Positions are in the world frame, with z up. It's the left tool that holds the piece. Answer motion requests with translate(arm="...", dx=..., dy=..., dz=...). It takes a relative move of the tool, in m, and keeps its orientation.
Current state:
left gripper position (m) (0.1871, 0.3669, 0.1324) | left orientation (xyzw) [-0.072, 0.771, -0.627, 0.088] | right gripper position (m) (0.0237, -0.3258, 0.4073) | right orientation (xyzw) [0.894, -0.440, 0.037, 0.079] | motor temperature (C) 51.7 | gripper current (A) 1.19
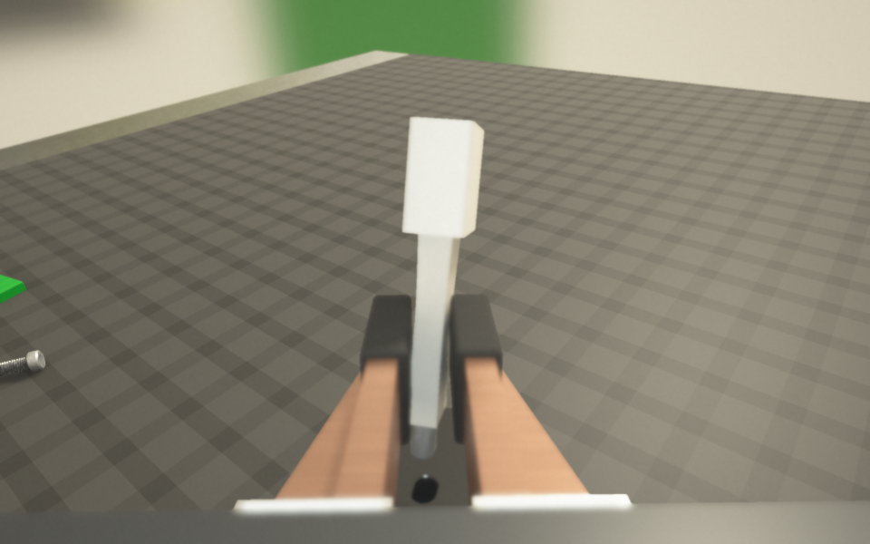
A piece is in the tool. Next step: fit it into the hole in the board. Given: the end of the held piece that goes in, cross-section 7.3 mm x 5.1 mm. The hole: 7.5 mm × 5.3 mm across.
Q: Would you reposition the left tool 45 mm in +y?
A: translate(arm="left", dx=0.0000, dy=0.0450, dz=0.0000)
